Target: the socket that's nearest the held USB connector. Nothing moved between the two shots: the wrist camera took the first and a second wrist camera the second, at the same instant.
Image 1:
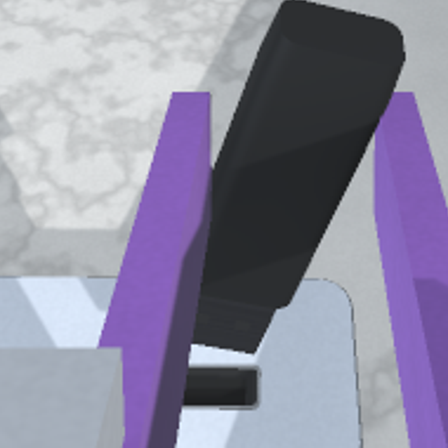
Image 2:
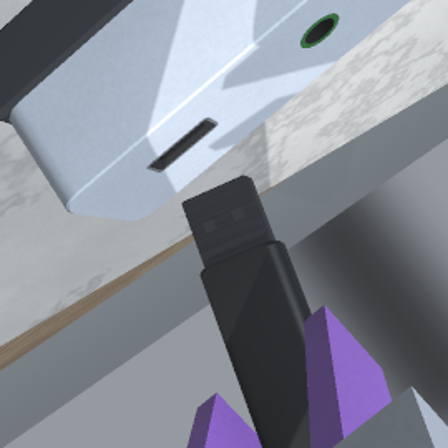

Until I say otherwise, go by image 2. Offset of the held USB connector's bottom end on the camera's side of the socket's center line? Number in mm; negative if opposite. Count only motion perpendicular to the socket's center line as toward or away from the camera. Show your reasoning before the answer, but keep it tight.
Image 2: leading end at (216, 189), socket at (183, 145)
Image 1: leading end at (211, 331), socket at (209, 386)
Let g be the gap along the axis, d the offset away from image 2's camera, and s the offset to the right in image 2
s ≈ 0.3 mm
In image 2 it looks 9.2 mm out along the axis: 0.93 g + 0.37 d = 9.2
In image 1 it looks 6.3 mm out along the axis: 0.49 g + 0.83 d + 0.27 s = 6.3
Solving: g = 9.0 mm, d = 2.2 mm
=> -2.2

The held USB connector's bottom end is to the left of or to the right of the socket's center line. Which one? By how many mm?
0.3 mm right

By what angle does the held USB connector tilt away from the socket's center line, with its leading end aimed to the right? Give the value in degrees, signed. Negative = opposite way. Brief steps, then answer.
Leading end at (216, 189)
30 mm back along its center line: (280, 360)
If it were straight, that would be at (321, 337)
The difference has a component of 47.4 px to the left
At about 6.3 px/mm, that's 47.4 / 6.3 = 7.5 mm
Its back end leans asin(7.5 / 30) = 14° that way, so its leading end points to the right
=> 14

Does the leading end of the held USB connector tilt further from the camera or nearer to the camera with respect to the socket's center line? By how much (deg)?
5 degrees nearer
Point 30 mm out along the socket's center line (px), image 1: (206, 244)
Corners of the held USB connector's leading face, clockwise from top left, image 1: (168, 308), (256, 324), (255, 356), (164, 340)
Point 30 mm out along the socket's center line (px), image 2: (285, 289)
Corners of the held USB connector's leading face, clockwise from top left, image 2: (180, 202), (244, 174), (252, 177), (190, 204)
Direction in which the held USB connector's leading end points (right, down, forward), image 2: [-0.36, -0.92, 0.18]
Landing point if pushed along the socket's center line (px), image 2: (187, 148)
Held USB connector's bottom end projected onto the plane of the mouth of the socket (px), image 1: (212, 371)
